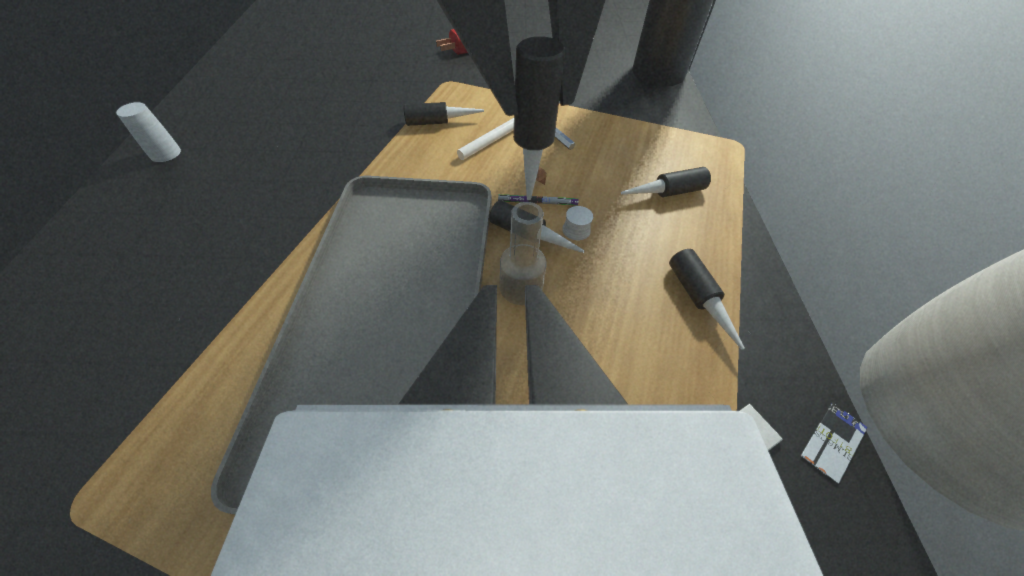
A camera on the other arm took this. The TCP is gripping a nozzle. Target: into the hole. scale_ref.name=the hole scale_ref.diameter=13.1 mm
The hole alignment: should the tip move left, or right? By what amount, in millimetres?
0.2 mm left

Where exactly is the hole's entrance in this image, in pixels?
(527, 212)

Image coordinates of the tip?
(528, 198)

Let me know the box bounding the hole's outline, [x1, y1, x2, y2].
[516, 204, 538, 220]

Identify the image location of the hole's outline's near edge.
(526, 220)

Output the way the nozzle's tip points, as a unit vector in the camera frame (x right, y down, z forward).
[-0.01, 0.58, 0.82]

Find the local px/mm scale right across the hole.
1.7

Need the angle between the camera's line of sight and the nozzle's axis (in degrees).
49

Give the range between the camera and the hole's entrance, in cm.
24.1 cm

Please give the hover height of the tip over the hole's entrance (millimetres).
11.0

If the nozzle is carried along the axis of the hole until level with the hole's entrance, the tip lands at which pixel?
(527, 213)
